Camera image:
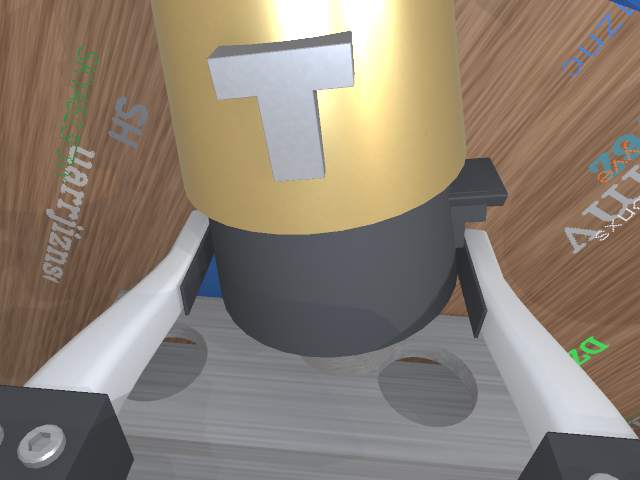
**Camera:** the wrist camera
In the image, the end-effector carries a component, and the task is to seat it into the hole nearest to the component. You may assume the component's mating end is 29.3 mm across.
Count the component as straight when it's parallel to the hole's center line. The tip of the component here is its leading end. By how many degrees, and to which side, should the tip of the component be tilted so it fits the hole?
9° to the left
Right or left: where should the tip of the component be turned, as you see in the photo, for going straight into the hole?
left
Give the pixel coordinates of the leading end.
(346, 335)
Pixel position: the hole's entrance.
(427, 381)
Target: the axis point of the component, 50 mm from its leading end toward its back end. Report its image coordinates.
(325, 182)
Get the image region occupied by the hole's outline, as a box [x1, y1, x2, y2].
[377, 342, 477, 427]
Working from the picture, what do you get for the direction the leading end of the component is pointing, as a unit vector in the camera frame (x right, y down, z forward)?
[0.12, 0.80, 0.59]
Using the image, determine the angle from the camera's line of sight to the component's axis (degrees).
42°
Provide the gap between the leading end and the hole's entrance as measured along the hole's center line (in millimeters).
15.7 mm
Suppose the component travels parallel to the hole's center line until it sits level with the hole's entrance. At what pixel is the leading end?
(342, 370)
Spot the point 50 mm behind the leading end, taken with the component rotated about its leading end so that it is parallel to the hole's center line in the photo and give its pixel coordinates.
(362, 181)
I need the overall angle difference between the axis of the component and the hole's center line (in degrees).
9°
